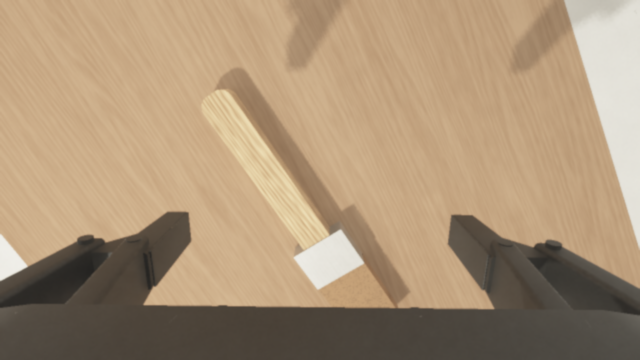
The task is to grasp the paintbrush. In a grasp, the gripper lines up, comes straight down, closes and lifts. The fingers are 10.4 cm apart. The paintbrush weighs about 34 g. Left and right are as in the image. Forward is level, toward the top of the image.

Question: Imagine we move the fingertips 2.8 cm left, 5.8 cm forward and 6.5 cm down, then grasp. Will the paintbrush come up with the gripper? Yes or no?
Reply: No

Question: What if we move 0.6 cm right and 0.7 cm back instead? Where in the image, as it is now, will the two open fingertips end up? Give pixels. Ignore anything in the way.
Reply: [207, 241] and [463, 244]

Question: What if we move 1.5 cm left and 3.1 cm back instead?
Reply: [162, 294] and [406, 296]

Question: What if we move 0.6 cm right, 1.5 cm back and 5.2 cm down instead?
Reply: [237, 212] and [426, 214]

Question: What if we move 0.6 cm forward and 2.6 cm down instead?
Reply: [208, 192] and [431, 194]
